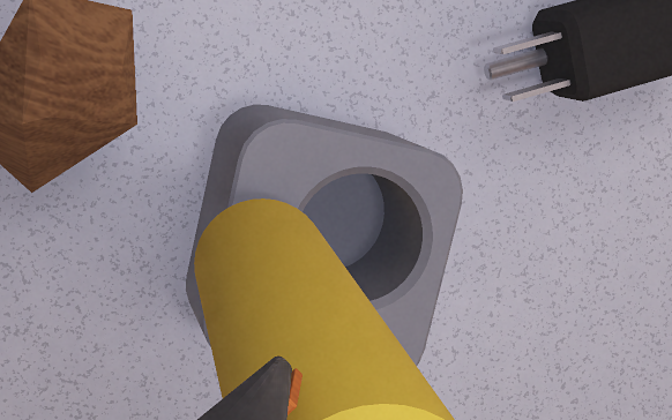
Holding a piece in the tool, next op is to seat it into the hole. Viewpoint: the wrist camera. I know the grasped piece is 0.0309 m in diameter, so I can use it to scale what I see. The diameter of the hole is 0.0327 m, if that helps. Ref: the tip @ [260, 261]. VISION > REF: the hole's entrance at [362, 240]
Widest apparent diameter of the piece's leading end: 115 px
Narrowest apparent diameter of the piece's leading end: 109 px
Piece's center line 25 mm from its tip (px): [273, 290]
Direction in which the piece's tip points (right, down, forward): [-0.20, -0.26, 0.95]
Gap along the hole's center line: 6.1 mm
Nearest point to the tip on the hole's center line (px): [368, 245]

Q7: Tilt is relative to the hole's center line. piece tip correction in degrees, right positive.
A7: -4

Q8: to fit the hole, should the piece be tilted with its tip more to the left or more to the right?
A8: left

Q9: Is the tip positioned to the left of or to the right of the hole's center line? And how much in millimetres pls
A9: 26.5 mm left

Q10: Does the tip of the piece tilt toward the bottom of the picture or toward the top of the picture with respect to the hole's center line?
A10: Up

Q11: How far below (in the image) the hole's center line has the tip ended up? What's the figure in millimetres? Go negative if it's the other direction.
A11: +2.3
